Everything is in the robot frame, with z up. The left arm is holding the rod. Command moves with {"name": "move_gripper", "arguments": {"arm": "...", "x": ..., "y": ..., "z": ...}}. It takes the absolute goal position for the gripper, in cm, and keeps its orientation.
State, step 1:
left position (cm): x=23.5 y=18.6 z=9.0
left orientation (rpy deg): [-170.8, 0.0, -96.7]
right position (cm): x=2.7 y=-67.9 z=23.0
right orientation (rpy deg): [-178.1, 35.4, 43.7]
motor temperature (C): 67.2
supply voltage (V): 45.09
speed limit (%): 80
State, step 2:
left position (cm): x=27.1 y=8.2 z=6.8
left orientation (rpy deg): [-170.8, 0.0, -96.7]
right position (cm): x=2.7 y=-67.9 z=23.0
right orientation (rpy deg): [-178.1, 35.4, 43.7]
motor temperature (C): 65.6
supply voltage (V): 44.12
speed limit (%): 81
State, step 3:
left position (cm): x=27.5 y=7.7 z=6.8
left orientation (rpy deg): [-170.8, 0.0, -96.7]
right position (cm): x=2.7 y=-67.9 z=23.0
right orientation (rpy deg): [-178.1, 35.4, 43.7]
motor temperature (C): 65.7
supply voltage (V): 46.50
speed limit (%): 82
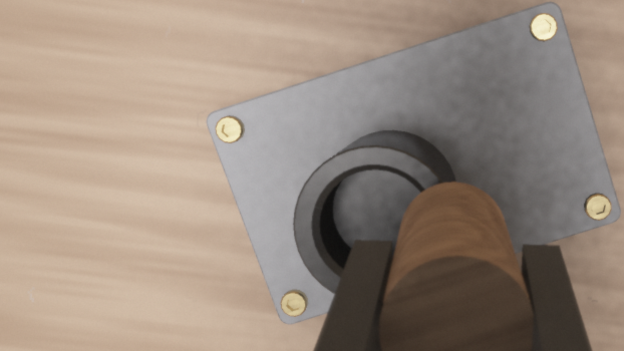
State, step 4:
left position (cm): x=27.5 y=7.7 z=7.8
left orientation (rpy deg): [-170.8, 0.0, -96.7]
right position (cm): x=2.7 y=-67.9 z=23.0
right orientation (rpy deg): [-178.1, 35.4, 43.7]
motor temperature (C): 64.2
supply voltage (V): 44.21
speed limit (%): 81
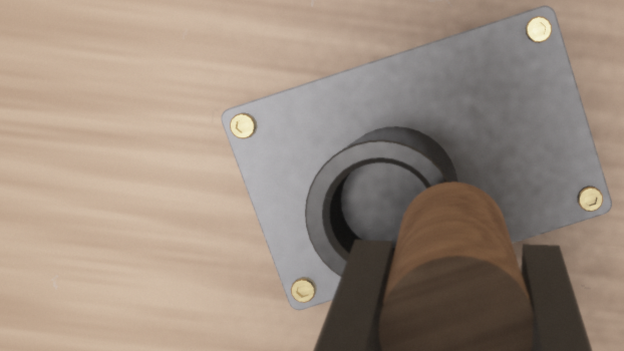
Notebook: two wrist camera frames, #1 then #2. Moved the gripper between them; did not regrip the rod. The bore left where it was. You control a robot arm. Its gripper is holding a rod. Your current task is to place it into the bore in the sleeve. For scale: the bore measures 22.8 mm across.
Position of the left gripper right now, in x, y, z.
x=27.5 y=7.7 z=7.8
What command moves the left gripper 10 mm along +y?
{"name": "move_gripper", "arguments": {"arm": "left", "x": 27.5, "y": 8.7, "z": 7.8}}
